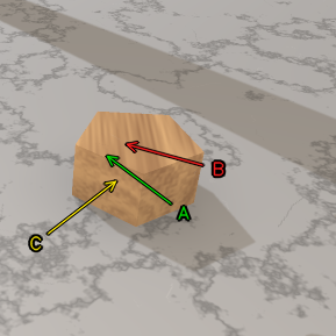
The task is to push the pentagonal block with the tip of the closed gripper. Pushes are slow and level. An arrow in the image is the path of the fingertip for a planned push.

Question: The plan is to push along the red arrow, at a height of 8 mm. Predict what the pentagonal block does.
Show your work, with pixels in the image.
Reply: The push goes from (202, 165) to (127, 144).
In the image, it goes mostly left.
The center of mass is at (134, 163). Projected to the push's height, it's at (132, 175).
The push's line passes above the center of mass.
Pushing left, above the center of mass, turns it counterclockwise.
Answer: It slides, and turns counterclockwise by about 35° (seen from above).
